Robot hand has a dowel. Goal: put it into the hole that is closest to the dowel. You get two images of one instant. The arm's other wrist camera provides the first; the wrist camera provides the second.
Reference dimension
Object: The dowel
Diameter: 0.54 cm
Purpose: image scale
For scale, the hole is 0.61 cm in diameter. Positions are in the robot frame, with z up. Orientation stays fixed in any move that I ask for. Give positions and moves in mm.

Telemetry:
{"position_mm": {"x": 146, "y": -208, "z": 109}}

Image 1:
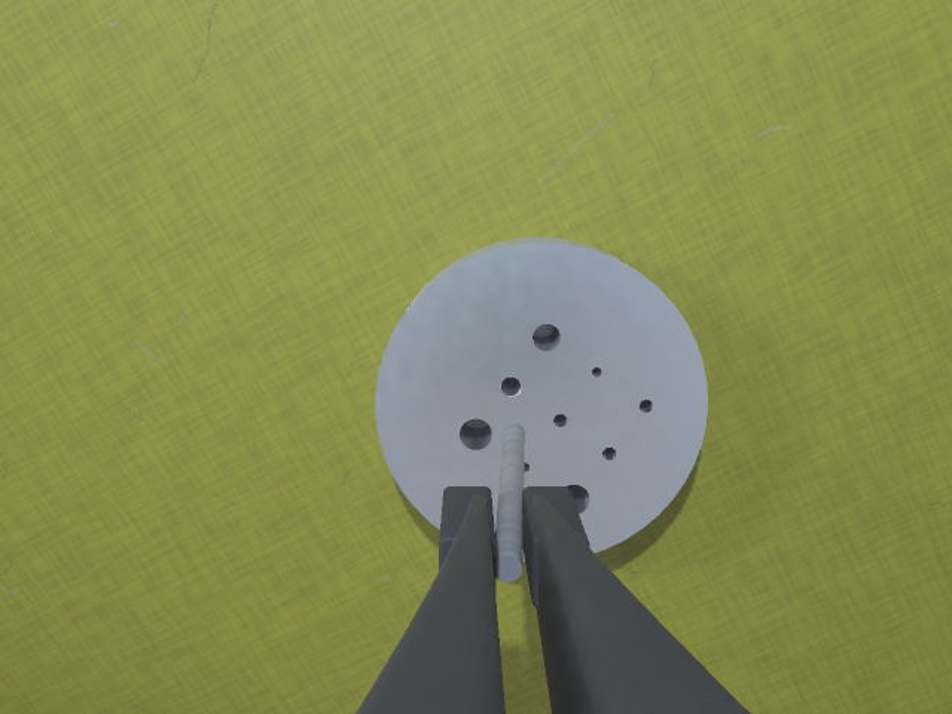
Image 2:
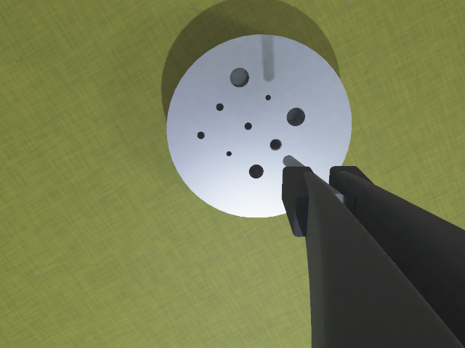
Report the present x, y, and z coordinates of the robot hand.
{"x": 146, "y": -208, "z": 109}
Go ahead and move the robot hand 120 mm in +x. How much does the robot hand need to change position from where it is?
{"x": 120, "y": 0, "z": 0}
